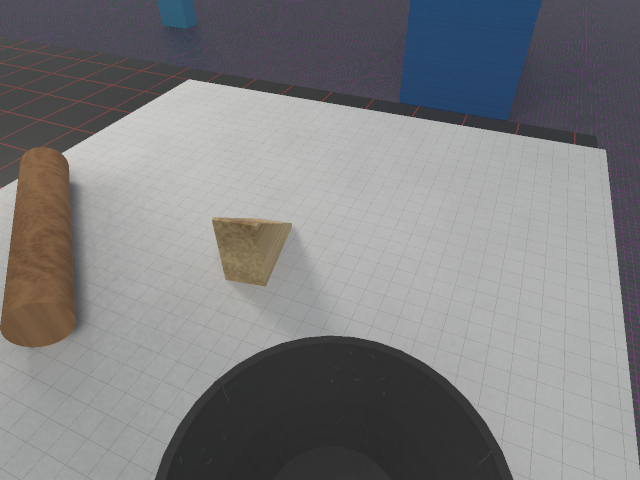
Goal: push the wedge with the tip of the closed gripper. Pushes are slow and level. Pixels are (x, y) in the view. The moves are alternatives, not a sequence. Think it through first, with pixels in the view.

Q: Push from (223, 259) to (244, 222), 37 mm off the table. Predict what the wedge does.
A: Center of mass: (253, 241)
The line of the push goes through the center of mass.
That leaves almost no lever to turn it.
Answer: It slides along with almost no turn.

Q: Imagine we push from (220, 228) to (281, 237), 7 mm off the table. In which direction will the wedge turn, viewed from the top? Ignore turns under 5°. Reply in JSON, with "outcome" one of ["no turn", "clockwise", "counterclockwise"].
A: Center of mass: (253, 241)
Looking along the push, its line passes 17 mm left of the center of mass.
Pushing on the left turns it clockwise.
Answer: {"outcome": "clockwise"}

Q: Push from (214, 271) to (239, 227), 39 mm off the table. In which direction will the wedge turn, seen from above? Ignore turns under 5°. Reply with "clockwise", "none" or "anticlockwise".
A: Center of mass: (253, 241)
The line of the push goes through the center of mass.
That leaves almost no lever to turn it.
Answer: none

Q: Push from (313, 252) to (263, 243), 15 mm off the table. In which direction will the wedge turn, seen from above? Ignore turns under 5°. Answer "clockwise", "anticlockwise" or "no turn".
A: Center of mass: (253, 241)
The line of the push goes through the center of mass.
That leaves almost no lever to turn it.
Answer: no turn
